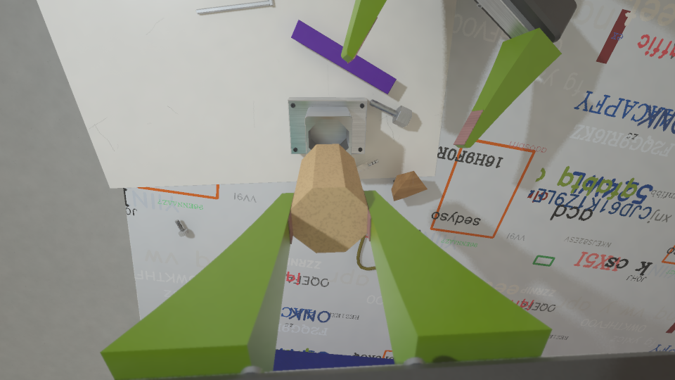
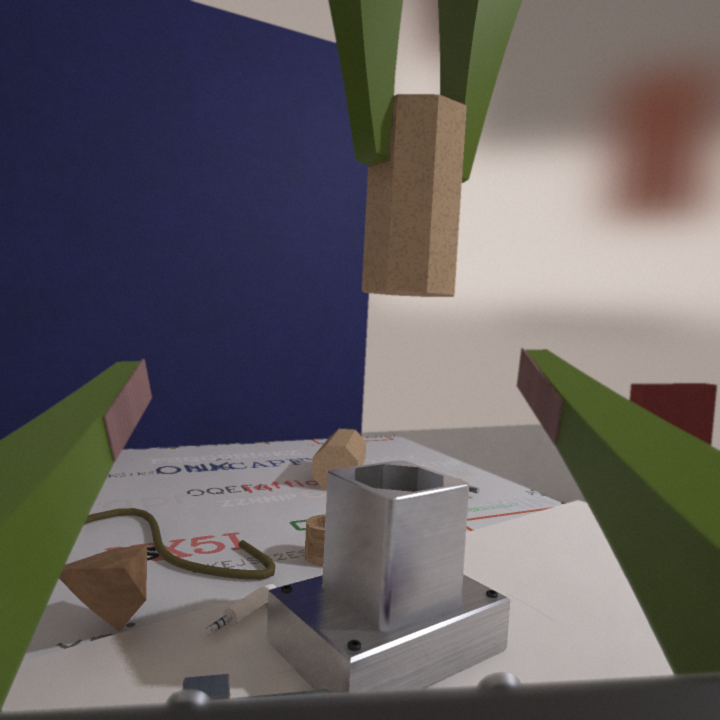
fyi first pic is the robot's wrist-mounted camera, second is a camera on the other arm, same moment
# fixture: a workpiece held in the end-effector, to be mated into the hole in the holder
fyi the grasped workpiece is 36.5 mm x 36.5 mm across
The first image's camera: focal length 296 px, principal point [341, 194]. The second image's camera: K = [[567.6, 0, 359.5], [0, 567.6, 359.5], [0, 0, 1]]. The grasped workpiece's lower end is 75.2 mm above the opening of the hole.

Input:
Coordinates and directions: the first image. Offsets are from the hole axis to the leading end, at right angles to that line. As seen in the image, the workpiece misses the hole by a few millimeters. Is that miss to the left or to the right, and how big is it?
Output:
To the left, 1.3 mm
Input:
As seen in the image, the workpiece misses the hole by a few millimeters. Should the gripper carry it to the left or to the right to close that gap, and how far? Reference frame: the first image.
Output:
To the right, 1.3 mm
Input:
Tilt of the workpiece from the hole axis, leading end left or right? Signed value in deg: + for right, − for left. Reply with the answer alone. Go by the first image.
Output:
0
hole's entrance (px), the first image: [328, 139]
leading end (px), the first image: [328, 169]
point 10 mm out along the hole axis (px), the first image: [328, 142]
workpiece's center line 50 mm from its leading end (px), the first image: [329, 201]
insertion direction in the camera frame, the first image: [-0.05, -0.43, 0.90]
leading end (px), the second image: [408, 294]
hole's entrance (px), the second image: [397, 476]
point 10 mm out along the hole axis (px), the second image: [398, 453]
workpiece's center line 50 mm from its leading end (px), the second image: [415, 168]
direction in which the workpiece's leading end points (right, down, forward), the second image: [-0.05, 1.00, 0.07]
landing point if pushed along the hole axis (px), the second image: [397, 475]
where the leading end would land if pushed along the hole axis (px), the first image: [327, 140]
